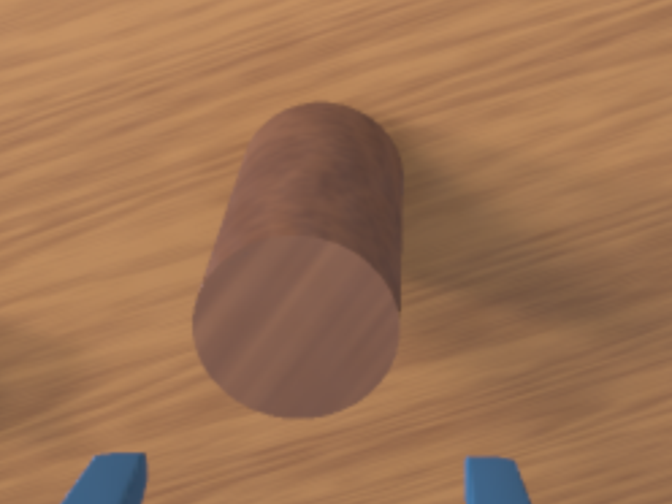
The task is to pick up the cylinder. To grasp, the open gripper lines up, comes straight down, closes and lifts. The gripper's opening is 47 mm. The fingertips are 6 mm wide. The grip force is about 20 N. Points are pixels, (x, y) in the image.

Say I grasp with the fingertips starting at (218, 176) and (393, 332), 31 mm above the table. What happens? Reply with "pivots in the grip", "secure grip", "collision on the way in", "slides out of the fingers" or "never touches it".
secure grip
